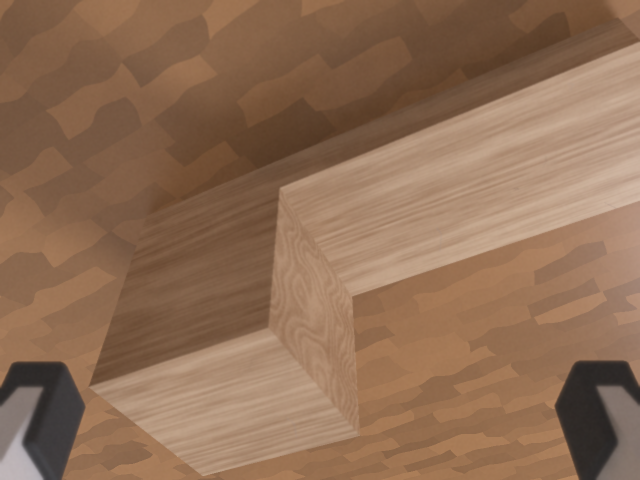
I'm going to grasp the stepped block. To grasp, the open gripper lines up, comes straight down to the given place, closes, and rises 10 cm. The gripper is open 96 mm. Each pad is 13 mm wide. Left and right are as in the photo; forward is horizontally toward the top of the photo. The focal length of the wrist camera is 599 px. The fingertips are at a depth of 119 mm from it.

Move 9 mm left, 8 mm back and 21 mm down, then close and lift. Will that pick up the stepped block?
No.

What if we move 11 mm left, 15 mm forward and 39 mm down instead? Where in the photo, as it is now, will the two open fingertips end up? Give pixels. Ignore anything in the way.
[62, 204] and [478, 203]

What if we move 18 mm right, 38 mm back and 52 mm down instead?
[220, 313] and [534, 312]

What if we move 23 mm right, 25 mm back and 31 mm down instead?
[223, 341] and [586, 340]

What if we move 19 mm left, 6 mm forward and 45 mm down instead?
[47, 219] and [435, 219]

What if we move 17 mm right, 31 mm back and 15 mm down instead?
[194, 405] and [576, 405]
